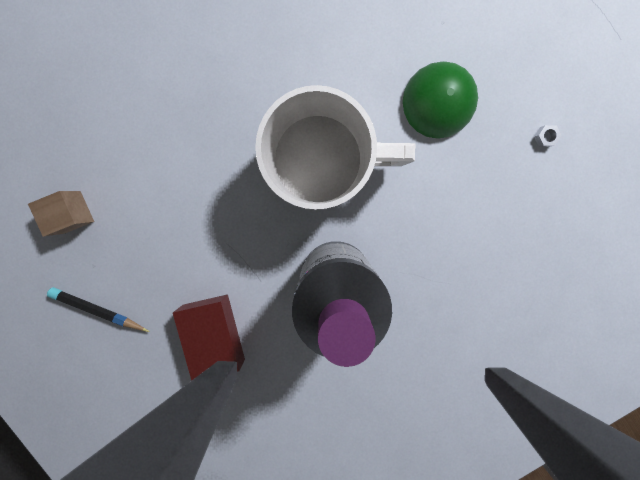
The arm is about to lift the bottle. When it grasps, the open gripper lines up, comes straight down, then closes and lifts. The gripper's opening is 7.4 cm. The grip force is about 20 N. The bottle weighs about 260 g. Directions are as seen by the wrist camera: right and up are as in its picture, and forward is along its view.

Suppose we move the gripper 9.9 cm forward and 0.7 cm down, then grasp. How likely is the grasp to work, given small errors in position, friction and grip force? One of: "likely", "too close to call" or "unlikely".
likely
